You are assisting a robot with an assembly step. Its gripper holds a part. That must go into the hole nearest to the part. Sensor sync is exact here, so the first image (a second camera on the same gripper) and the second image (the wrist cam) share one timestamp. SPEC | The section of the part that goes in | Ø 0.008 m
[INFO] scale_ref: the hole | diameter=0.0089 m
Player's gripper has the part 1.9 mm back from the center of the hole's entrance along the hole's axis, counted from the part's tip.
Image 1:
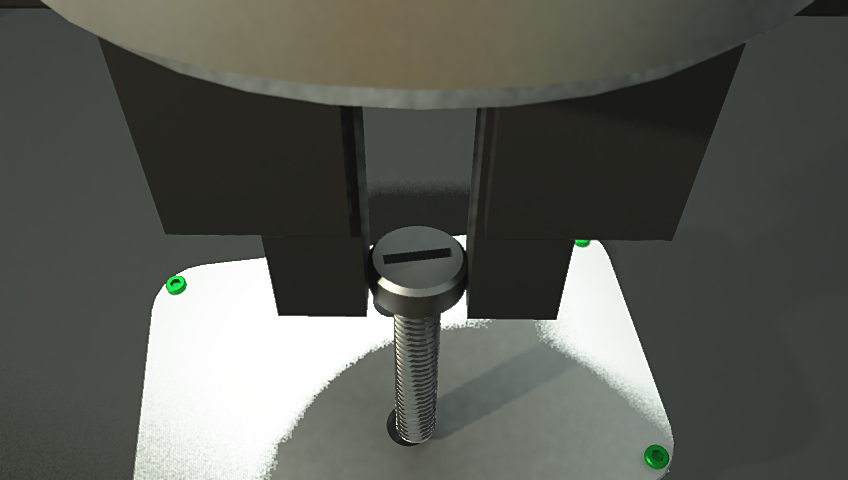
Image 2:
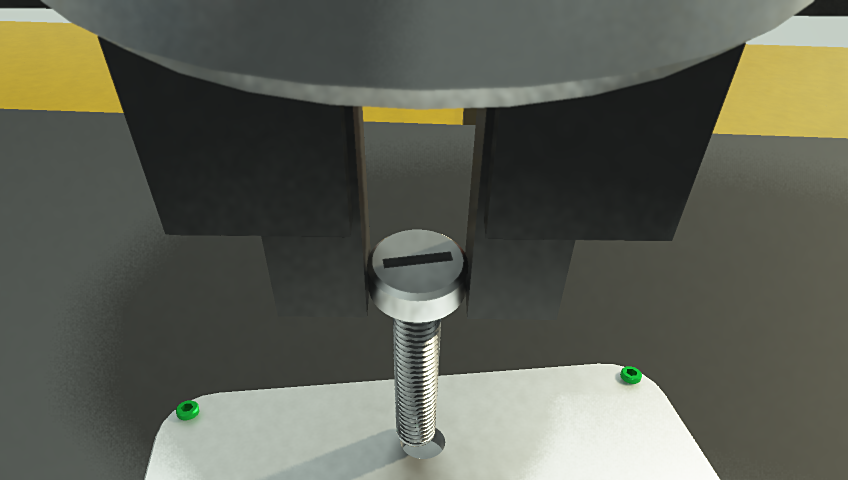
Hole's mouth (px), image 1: (408, 424)
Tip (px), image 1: (415, 426)
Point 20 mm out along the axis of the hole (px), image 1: (406, 385)
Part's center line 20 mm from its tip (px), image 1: (416, 365)
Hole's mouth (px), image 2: (422, 441)
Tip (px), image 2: (415, 430)
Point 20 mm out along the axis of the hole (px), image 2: (425, 364)
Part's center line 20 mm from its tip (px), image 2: (416, 369)
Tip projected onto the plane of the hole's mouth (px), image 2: (415, 436)
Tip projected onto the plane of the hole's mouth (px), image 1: (415, 429)

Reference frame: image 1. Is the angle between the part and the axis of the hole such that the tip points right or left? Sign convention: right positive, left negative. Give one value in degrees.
-1

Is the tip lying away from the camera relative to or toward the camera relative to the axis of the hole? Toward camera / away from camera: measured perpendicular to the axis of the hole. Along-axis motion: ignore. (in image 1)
Toward

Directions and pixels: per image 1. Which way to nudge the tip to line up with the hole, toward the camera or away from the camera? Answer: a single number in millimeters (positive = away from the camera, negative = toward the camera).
1

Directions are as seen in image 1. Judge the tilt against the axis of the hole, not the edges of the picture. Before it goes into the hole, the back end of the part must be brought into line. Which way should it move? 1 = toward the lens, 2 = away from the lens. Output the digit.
1

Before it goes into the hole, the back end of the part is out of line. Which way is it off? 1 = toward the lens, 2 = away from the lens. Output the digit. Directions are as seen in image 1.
2

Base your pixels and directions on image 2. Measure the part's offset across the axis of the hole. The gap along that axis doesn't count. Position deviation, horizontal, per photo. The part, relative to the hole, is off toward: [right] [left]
Left

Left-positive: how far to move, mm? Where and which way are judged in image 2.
-2 mm
